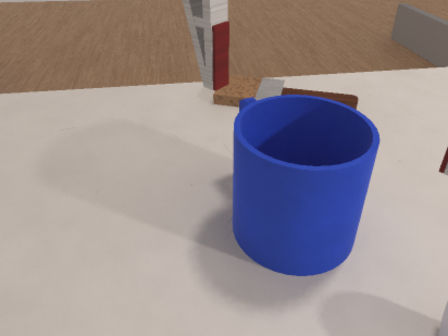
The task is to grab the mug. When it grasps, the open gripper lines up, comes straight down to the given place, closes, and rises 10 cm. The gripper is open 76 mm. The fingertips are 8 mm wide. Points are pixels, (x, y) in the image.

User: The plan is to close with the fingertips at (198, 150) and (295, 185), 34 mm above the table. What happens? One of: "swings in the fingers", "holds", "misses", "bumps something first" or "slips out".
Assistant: holds
